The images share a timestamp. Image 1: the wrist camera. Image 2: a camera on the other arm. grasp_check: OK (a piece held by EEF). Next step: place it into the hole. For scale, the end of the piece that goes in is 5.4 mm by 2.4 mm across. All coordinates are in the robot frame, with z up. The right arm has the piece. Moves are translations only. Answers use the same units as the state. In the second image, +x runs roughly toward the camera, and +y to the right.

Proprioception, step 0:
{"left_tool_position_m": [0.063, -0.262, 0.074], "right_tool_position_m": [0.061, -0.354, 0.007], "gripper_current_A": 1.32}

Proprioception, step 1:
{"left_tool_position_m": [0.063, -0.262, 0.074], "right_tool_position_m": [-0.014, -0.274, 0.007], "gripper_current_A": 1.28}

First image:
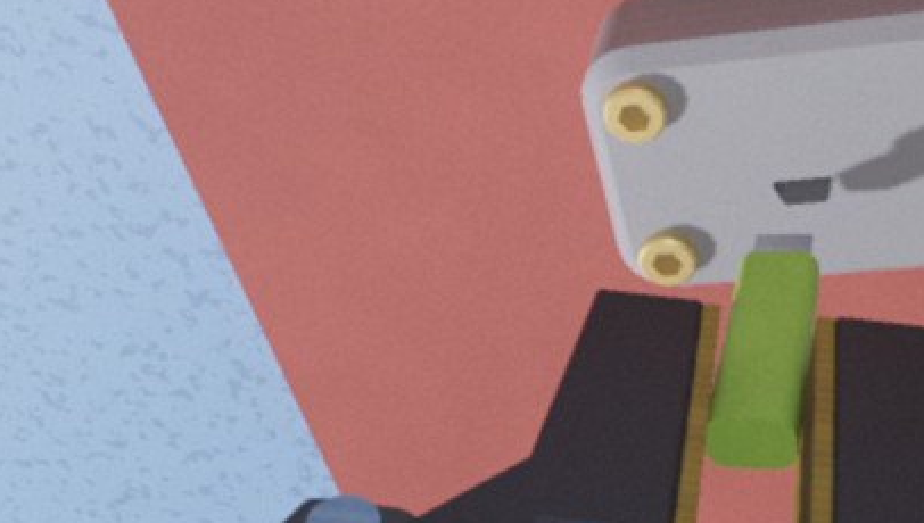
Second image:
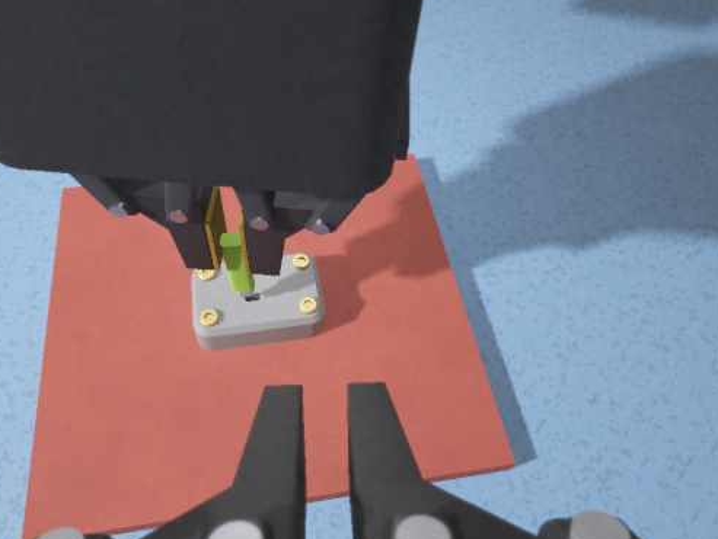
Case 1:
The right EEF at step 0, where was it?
[0.061, -0.354, 0.007]

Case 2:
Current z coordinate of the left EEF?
0.074 m

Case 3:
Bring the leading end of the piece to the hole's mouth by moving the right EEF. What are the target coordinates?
[-0.016, -0.272, 0.001]

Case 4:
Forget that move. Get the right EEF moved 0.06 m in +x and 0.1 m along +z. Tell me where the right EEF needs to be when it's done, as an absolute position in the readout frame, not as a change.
[0.046, -0.274, 0.107]

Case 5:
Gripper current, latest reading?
1.28 A
